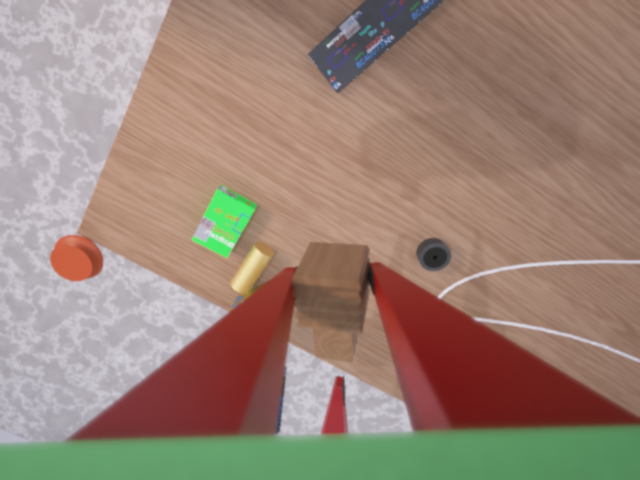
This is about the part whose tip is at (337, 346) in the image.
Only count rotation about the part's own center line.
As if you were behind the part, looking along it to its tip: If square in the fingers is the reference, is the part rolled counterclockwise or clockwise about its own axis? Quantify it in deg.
clockwise, 13°
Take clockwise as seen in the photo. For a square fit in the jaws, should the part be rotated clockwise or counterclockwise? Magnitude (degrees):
counterclockwise, 13°
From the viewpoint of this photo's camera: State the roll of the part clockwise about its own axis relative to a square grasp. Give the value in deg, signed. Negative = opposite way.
13
